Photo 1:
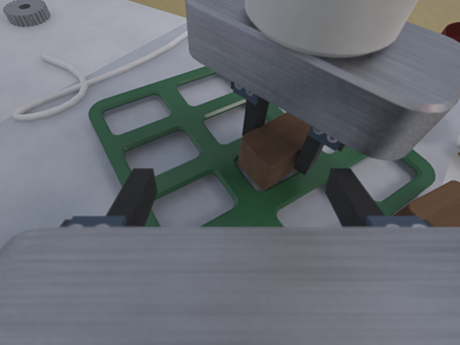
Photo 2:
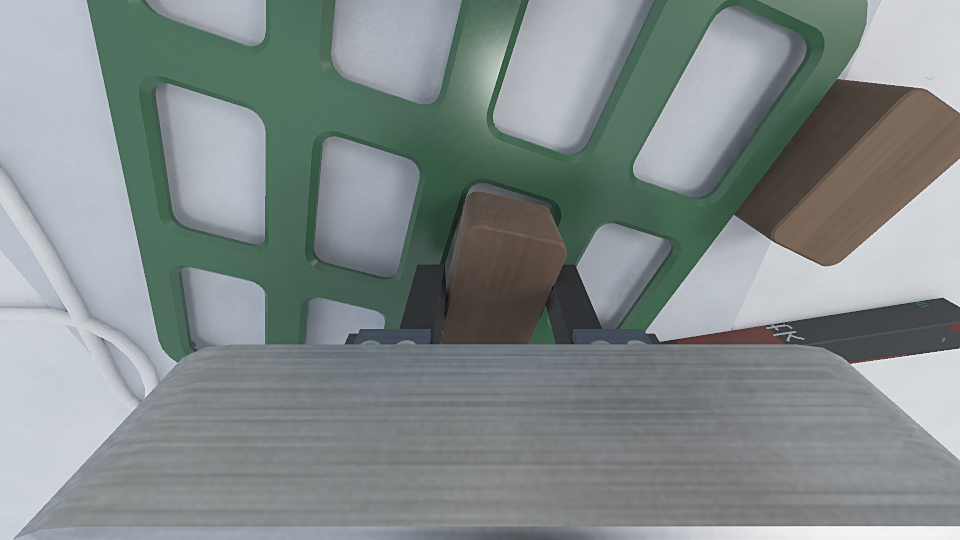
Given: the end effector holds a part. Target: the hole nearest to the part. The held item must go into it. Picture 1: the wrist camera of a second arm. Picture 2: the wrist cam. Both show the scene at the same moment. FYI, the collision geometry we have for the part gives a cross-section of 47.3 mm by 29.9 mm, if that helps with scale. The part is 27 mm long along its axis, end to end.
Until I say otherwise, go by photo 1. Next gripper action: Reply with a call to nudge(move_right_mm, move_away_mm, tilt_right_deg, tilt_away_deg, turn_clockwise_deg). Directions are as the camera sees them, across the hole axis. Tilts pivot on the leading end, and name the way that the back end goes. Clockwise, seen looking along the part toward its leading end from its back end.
nudge(-0.1, 0.3, 0, 0, 5)
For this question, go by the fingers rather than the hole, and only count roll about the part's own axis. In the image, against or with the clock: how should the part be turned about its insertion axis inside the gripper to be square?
against the clock
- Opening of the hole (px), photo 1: [273, 161]
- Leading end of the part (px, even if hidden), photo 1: [273, 160]
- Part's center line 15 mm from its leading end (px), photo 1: [278, 147]
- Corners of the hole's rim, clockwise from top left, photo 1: [233, 159], [285, 134], [312, 162], [259, 192]
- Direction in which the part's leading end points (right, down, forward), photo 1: [-0.06, 0.55, 0.83]
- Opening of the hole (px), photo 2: [493, 255]
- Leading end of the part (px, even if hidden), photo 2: [493, 257]
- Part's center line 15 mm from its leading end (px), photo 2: [496, 280]
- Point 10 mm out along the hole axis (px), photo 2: [494, 269]
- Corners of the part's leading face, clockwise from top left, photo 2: [469, 190], [551, 208], [513, 311], [444, 299]
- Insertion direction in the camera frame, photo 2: [-0.01, -0.54, 0.84]
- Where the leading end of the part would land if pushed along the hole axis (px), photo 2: [493, 255]
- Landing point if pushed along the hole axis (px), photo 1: [273, 161]
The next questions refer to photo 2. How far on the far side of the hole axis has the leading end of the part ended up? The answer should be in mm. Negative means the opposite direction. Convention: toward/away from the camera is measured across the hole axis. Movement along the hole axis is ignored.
0
